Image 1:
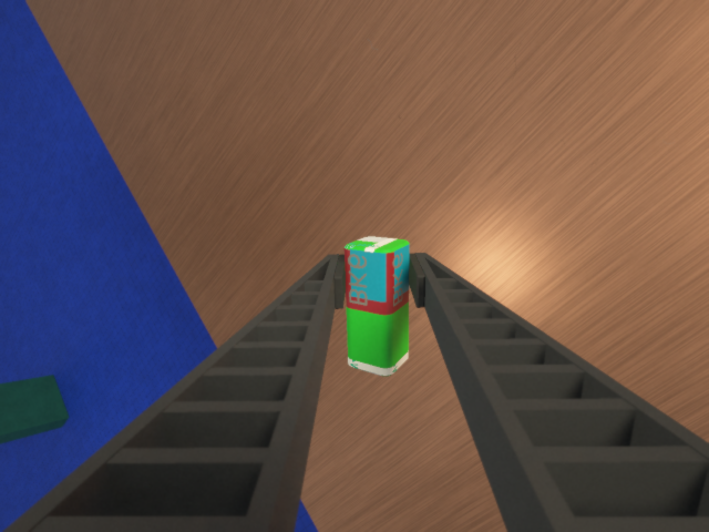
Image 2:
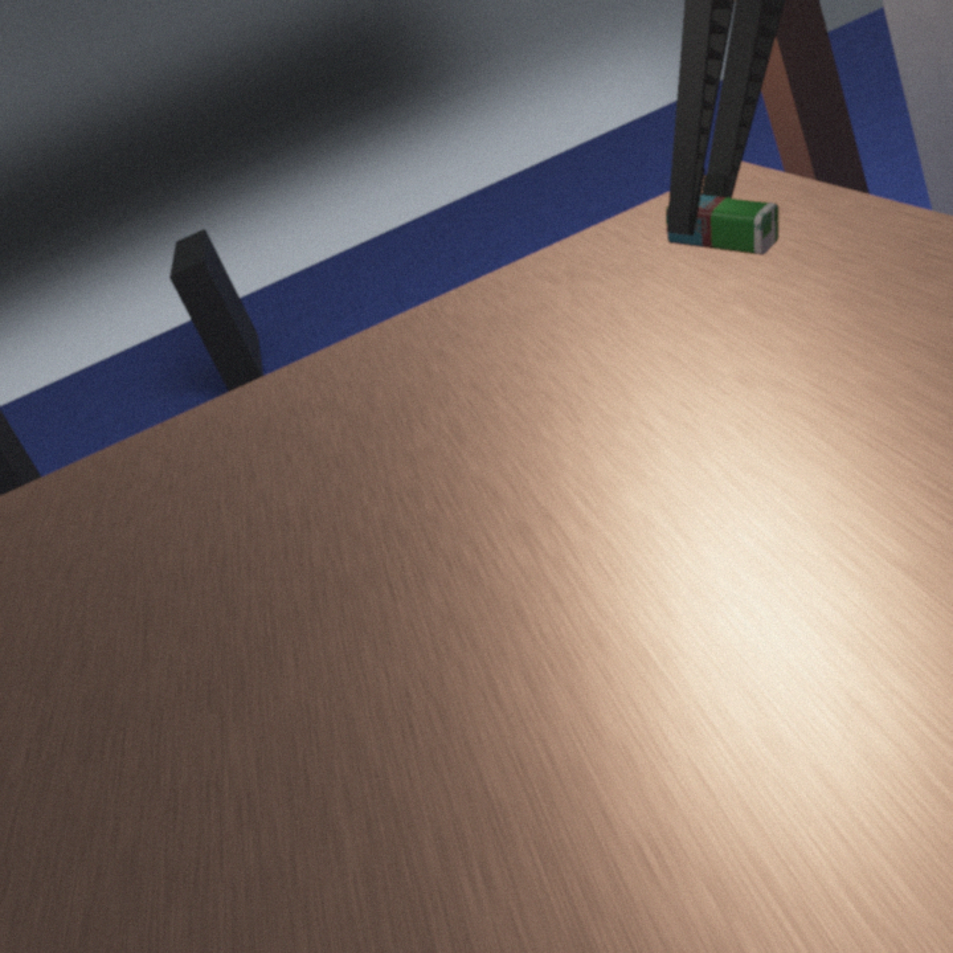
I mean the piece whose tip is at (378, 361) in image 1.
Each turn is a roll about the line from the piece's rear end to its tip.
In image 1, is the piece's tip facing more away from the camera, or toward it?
Away

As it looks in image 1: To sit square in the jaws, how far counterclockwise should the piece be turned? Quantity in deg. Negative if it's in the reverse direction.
30

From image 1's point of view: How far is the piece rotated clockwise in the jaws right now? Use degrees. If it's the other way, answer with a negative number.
30
